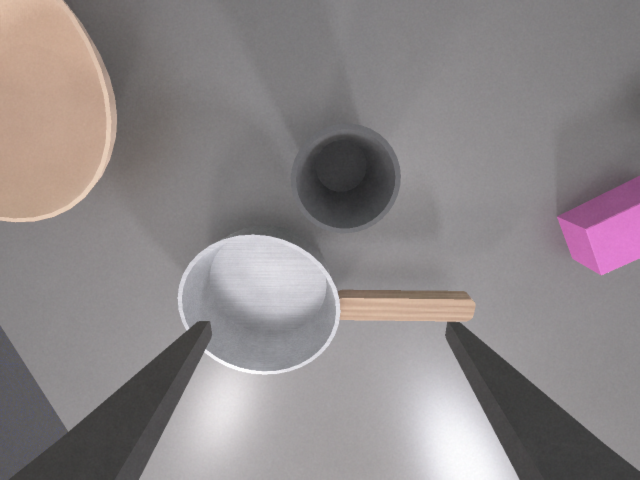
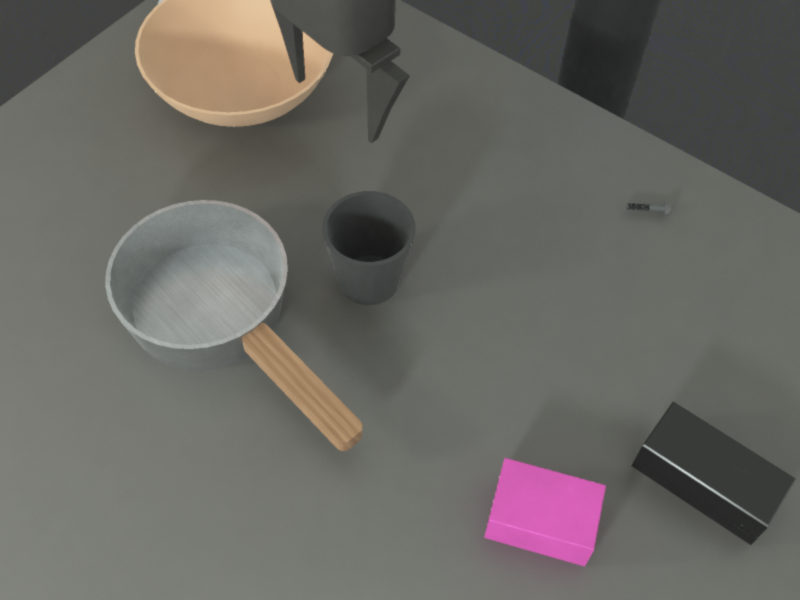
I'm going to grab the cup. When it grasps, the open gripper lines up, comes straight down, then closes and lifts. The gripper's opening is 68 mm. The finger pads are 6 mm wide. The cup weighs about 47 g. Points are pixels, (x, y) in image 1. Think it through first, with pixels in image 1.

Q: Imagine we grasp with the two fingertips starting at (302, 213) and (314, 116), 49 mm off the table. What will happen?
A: Way in: clear.
The fingers overlap it by 22 mm from their tips.
They meet a corner or a slope.
That's too steep for friction to hold.
Answer: It slips out as the fingers close.
